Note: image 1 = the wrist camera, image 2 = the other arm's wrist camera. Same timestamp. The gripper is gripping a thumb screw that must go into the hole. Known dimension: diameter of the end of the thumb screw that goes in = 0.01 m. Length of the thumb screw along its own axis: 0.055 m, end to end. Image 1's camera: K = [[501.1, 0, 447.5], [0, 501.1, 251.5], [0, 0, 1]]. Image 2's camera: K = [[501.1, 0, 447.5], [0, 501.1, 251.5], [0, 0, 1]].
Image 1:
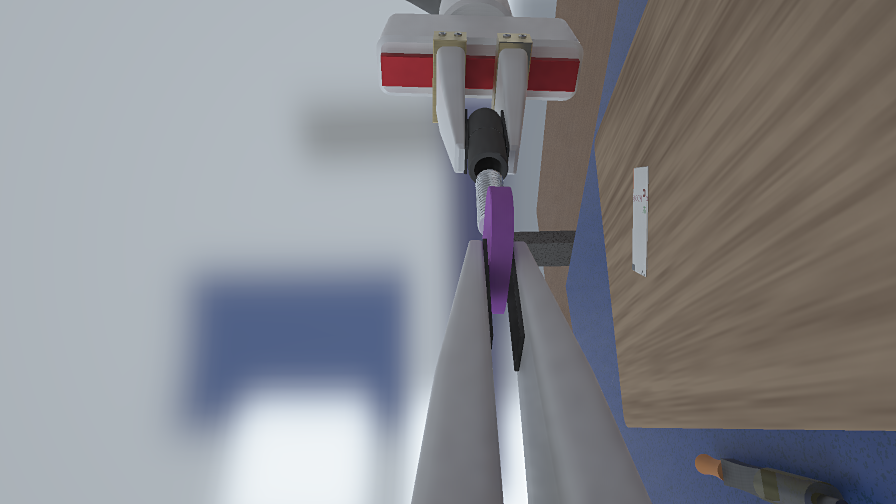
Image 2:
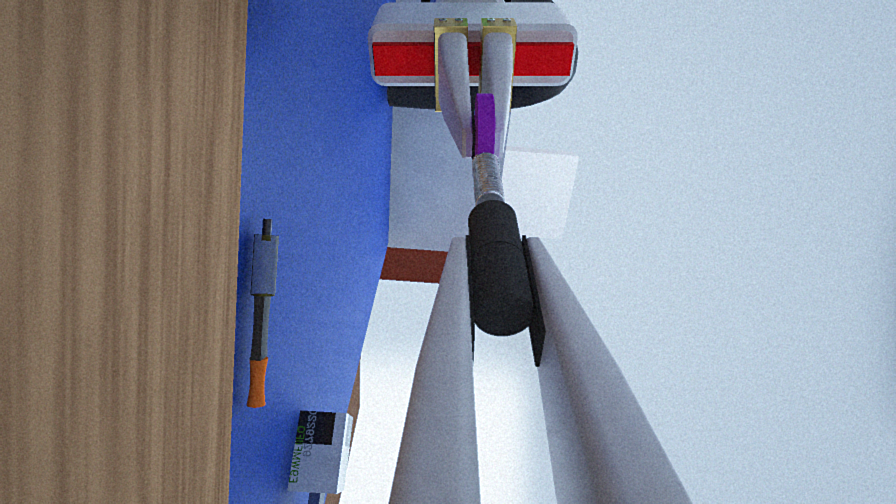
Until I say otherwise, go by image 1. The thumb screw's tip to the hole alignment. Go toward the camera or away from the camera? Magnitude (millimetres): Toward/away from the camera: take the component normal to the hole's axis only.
0.0 mm
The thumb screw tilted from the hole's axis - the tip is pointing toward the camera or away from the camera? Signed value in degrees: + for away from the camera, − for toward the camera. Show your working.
If it were straight, the thumb screw would be seen about 30° from end-on
It's seen about 30° from end-on
Its rear end leans 30 - 30 = 0°
=> 0
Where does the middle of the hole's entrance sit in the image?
(488, 169)
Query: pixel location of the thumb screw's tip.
(489, 181)
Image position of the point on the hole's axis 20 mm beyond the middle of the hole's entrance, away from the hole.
(490, 198)
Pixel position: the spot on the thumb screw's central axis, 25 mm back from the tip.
(492, 220)
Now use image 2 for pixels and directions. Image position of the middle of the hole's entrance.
(492, 219)
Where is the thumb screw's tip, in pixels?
(490, 205)
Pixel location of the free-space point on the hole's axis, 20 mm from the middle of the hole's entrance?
(488, 186)
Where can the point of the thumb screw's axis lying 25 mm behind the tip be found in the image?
(485, 167)
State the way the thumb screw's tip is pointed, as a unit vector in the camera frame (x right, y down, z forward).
[0.00, 0.62, -0.79]
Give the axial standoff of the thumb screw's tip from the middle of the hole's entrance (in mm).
8.3
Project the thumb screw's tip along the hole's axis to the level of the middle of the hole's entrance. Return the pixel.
(492, 219)
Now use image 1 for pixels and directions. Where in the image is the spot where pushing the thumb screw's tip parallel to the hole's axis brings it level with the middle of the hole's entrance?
(488, 169)
